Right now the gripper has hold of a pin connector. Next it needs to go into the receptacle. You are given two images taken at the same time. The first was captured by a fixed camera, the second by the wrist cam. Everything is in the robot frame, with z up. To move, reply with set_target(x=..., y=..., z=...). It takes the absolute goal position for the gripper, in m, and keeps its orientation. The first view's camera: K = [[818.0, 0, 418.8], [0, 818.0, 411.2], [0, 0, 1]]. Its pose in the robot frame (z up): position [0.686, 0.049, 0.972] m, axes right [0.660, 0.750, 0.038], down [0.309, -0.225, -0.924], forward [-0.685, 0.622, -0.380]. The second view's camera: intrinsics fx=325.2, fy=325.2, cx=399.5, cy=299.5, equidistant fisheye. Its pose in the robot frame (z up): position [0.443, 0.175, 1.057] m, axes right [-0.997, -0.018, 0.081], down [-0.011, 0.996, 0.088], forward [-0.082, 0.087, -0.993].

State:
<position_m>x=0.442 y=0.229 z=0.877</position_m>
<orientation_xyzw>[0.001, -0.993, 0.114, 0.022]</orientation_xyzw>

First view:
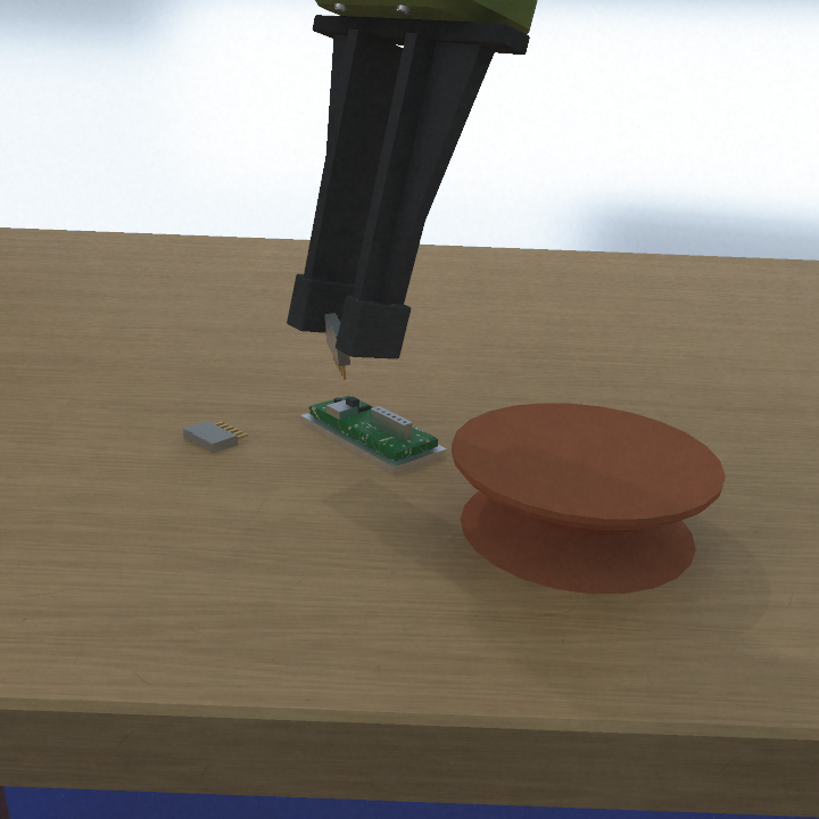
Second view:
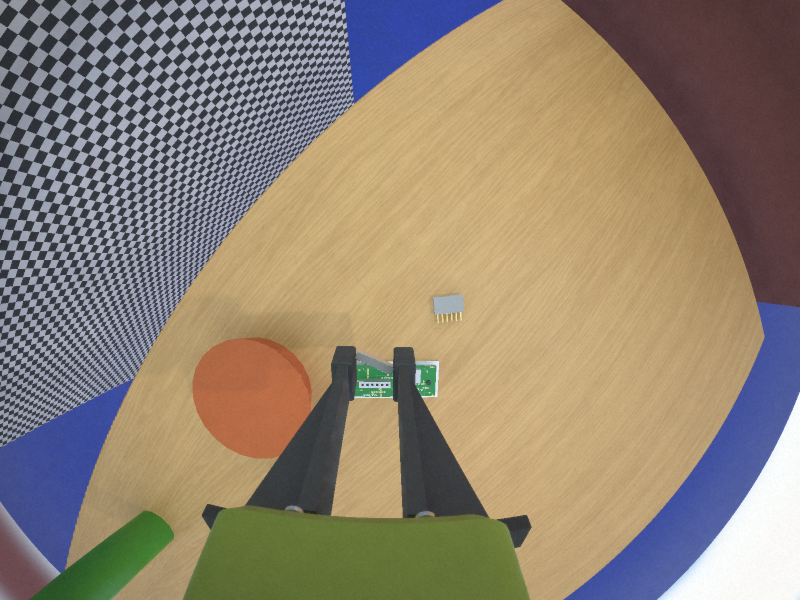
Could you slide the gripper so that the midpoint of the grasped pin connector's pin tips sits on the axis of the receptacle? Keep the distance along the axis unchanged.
set_target(x=0.442, y=0.256, z=0.877)
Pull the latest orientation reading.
[0.001, -0.993, 0.114, 0.022]
